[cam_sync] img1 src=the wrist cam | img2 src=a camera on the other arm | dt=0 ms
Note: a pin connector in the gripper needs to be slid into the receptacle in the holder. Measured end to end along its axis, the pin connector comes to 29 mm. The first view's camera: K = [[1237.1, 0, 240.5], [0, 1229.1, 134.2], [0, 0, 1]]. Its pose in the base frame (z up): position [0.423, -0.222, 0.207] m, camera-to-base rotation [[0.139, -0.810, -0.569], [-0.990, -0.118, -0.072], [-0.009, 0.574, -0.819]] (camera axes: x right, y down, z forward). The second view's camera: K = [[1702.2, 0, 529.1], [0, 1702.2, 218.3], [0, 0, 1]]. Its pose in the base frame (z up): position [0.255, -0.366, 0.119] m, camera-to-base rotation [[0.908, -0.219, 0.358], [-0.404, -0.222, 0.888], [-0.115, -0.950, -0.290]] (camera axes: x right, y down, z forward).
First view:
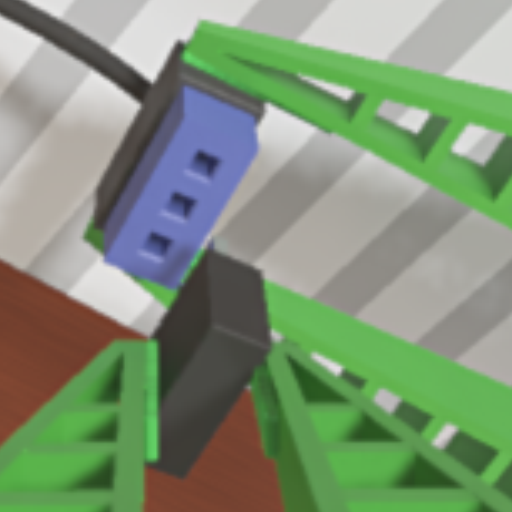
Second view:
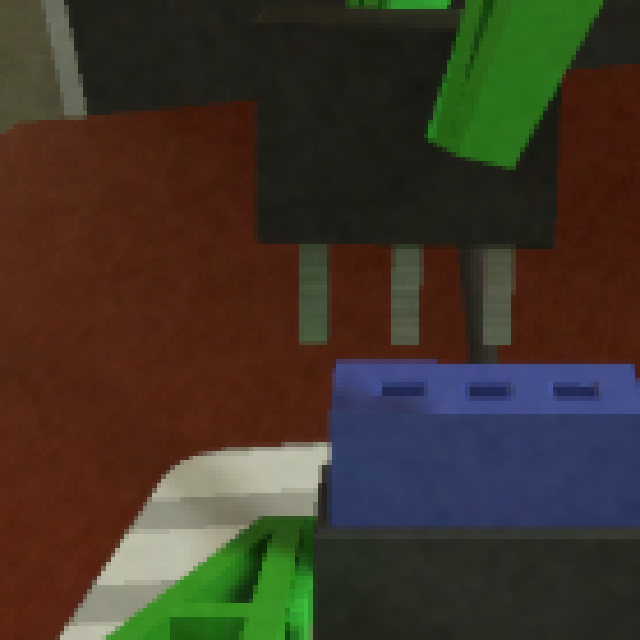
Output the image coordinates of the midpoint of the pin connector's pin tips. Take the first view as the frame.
[191, 283]

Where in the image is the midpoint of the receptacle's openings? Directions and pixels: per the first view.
[179, 207]

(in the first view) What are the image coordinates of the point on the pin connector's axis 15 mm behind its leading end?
[194, 343]

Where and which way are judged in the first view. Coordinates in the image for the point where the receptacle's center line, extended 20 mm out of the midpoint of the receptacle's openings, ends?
[182, 280]

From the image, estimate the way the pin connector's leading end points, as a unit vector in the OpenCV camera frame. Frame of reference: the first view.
[-0.06, -0.46, 0.89]

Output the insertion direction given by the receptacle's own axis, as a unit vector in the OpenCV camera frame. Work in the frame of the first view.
[-0.06, -0.46, 0.89]

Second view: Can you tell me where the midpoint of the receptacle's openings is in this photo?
[487, 387]

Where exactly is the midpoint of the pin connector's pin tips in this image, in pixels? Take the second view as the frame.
[405, 339]

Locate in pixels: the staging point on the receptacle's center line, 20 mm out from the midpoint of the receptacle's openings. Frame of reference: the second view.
[493, 179]

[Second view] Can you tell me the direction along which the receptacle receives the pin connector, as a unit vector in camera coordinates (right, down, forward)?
[-0.03, 0.96, 0.28]

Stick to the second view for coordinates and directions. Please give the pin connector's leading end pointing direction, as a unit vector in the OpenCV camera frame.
[-0.03, 0.96, 0.28]

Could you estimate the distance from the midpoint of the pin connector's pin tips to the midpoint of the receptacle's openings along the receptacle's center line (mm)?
7

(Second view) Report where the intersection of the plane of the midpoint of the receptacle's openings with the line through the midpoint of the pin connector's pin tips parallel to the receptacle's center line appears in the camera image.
[404, 411]

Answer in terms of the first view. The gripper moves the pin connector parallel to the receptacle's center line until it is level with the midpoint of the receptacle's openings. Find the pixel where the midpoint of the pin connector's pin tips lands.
[190, 258]

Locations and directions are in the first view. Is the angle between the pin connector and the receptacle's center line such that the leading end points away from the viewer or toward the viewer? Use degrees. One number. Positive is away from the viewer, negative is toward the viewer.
0

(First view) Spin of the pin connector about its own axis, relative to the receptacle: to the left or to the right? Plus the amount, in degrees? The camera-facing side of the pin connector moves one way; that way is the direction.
1° right

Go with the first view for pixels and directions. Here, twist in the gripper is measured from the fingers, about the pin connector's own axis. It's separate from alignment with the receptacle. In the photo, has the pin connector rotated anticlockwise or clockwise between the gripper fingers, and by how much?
It has rotated 26° clockwise between the fingers.

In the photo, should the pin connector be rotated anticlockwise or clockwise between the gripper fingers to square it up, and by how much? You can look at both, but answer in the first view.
It should be rotated 26° anticlockwise between the fingers.

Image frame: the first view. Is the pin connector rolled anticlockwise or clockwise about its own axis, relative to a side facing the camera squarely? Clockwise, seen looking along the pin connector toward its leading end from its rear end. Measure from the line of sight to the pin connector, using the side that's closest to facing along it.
clockwise

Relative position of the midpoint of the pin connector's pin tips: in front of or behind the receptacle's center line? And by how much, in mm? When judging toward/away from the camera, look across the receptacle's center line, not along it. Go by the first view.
9 mm behind

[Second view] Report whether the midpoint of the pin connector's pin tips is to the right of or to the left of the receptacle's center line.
left
